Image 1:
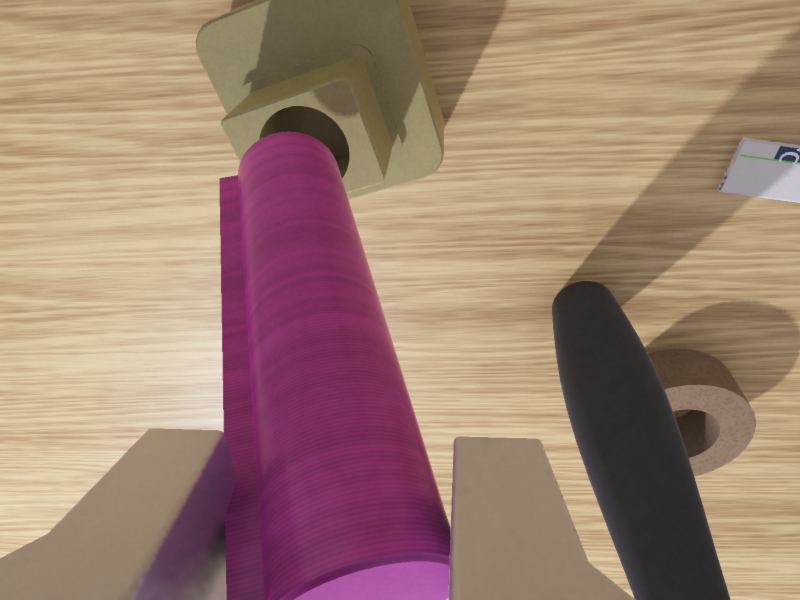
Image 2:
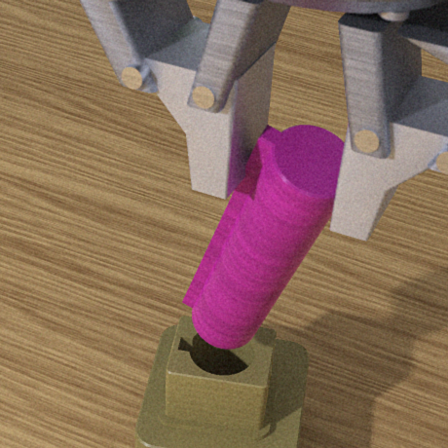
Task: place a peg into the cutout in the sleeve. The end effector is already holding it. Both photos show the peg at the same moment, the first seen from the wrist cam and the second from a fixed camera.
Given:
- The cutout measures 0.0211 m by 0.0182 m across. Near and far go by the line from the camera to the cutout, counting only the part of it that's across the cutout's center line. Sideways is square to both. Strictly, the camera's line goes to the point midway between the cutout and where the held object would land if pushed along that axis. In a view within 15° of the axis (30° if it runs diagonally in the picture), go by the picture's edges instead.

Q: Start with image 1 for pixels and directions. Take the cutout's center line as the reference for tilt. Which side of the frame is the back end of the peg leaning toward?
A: Right
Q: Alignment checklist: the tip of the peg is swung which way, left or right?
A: left
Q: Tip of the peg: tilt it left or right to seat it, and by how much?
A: Right by 20°
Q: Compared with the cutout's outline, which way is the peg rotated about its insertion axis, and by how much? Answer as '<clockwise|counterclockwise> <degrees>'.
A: clockwise 15
